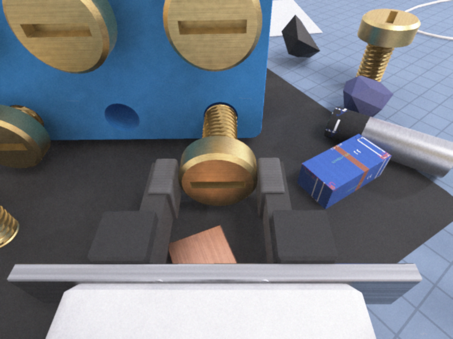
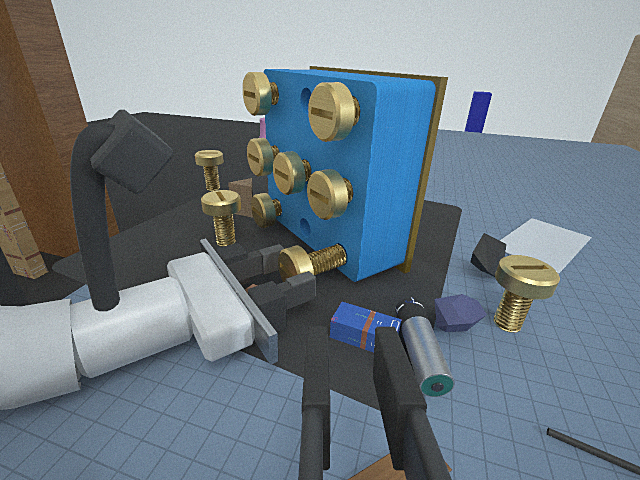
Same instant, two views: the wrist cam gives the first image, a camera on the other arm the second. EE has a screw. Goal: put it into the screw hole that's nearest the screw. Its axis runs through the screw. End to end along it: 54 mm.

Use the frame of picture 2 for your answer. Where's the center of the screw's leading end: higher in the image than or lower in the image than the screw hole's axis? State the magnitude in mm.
Lower, 0.2 mm
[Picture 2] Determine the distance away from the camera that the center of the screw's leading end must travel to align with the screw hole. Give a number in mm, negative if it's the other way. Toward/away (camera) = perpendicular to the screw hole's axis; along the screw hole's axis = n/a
-0.2
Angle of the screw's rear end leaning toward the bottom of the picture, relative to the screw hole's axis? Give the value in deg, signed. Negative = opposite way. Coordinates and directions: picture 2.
0
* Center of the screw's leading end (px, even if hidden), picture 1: [220, 117]
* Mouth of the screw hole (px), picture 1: [220, 116]
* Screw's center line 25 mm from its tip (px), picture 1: [219, 144]
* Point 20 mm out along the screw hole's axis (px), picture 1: [219, 138]
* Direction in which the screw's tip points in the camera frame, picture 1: [0.01, -0.74, 0.68]
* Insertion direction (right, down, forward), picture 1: [0.01, -0.74, 0.67]
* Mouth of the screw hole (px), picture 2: [340, 254]
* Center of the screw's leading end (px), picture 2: [340, 254]
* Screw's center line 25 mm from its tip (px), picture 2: [316, 262]
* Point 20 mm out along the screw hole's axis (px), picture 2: [322, 260]
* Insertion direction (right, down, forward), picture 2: [0.83, -0.25, 0.50]
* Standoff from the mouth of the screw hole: 0.2 mm
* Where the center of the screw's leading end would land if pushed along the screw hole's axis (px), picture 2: [340, 254]
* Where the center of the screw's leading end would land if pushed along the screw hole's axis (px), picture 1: [220, 117]
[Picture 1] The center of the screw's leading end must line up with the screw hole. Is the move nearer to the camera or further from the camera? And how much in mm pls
Nearer, 0.3 mm
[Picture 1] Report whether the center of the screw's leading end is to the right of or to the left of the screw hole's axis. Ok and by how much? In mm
0.0 mm
